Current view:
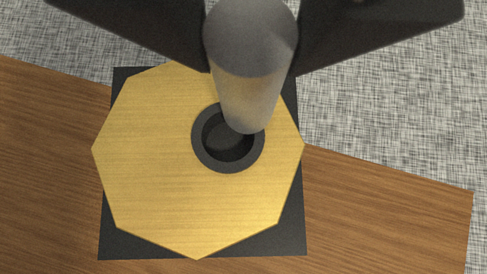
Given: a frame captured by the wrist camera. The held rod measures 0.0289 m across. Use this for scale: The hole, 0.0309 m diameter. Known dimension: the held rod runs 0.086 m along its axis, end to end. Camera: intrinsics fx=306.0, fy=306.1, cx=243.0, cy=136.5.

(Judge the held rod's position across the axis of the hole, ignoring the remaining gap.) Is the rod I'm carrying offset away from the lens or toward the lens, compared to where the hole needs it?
It's offset away from the lens.
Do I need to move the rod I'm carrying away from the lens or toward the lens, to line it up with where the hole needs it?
I need to move it toward the lens.
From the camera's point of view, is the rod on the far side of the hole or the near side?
The far side
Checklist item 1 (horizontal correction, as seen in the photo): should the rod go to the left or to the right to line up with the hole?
Left
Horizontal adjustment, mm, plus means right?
-12.1 mm
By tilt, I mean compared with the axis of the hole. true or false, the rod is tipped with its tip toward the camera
false
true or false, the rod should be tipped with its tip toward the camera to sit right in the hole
true
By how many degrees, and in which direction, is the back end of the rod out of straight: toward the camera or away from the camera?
2.9°, toward the camera
